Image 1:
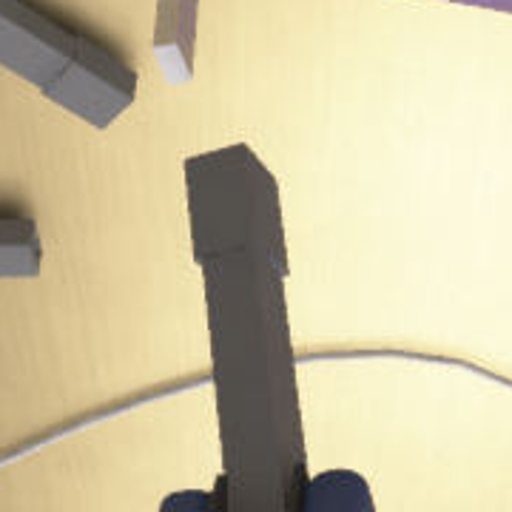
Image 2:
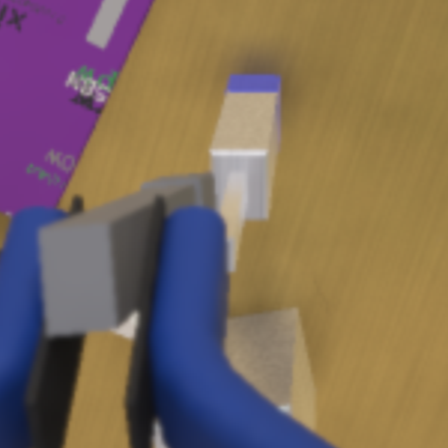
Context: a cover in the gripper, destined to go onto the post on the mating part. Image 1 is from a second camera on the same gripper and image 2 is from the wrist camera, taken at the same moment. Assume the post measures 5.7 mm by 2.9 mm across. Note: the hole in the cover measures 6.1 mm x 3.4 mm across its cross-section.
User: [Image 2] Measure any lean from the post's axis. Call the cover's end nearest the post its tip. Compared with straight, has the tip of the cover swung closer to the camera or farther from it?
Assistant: farther
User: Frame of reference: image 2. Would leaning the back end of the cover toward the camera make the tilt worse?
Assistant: Yes
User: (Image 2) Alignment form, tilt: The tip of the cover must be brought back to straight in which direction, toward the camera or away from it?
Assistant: The tip must be brought back 17° toward the camera.
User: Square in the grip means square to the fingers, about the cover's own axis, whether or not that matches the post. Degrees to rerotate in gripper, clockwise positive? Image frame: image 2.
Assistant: +5°
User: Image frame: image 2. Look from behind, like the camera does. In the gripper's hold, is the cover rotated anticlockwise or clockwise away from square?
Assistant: It's rotated anticlockwise by 5 degrees.
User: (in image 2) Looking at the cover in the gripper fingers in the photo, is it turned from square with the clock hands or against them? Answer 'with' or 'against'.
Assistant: against
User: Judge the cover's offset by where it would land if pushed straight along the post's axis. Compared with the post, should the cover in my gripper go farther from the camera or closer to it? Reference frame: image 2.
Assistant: It should go farther from the camera.
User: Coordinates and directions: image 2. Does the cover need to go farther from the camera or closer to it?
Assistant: Farther from the camera, by 9.3 mm.
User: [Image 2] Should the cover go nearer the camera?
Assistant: No
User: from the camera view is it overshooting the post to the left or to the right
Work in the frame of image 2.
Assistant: to the left
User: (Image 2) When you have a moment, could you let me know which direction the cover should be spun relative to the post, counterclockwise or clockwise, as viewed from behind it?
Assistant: Clockwise
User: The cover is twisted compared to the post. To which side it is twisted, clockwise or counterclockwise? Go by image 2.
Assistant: Counterclockwise
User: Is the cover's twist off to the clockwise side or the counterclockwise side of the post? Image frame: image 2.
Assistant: counterclockwise
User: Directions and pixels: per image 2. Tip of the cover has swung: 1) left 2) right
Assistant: 2
